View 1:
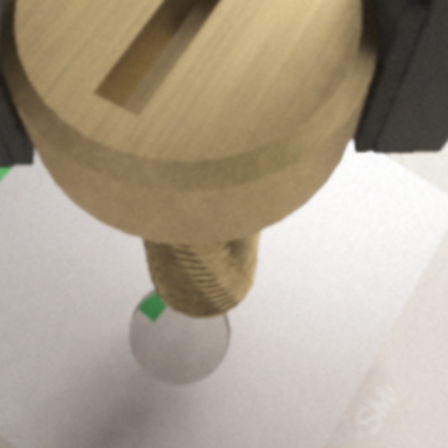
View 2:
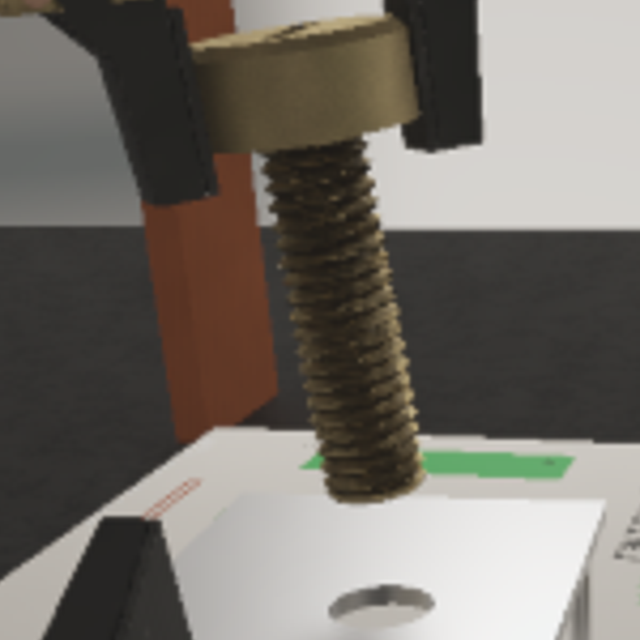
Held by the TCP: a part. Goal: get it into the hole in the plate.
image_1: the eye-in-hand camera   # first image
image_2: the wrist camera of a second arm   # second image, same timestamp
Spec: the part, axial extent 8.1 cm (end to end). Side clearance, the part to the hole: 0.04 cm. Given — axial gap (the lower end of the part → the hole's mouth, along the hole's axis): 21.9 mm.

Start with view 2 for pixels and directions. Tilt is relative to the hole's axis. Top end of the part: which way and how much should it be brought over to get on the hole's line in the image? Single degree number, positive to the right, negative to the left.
5.2°

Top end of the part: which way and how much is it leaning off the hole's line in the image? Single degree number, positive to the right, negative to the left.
-5.2°

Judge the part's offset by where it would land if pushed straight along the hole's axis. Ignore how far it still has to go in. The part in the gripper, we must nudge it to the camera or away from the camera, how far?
To the camera, 7 mm.

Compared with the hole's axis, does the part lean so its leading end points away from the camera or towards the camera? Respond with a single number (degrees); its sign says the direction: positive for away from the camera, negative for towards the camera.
0.9
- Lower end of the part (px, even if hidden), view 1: (203, 267)
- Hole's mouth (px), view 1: (179, 331)
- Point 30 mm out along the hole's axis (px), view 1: (188, 290)
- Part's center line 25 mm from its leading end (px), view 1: (200, 217)
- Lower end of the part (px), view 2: (376, 486)
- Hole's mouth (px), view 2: (381, 606)
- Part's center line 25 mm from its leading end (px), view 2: (352, 360)
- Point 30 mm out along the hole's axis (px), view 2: (368, 458)
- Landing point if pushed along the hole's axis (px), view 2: (385, 591)
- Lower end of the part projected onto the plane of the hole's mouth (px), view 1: (195, 299)

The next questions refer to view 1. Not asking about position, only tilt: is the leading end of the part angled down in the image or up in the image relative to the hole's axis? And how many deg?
0.7° down

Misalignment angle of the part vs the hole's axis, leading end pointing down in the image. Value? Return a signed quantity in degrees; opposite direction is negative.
0.7
